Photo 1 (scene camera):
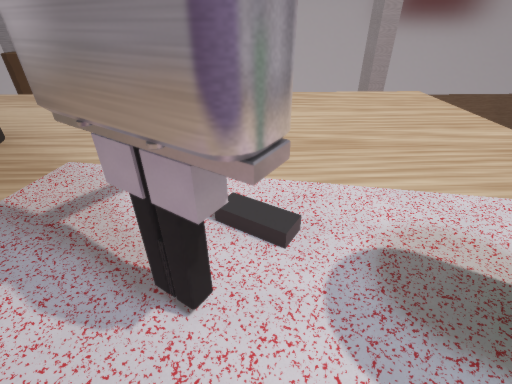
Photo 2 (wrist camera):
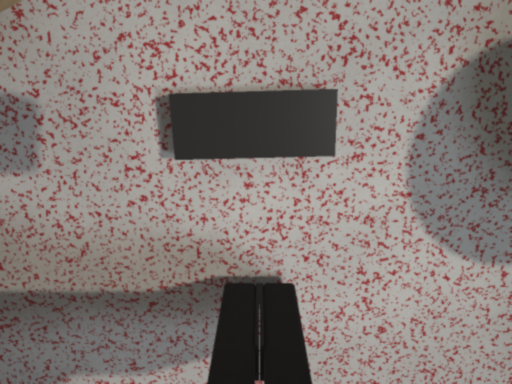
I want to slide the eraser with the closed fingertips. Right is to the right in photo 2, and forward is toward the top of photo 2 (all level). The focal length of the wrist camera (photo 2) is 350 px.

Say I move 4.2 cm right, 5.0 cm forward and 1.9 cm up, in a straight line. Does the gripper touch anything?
No.

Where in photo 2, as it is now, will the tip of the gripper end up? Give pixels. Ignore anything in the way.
(409, 185)
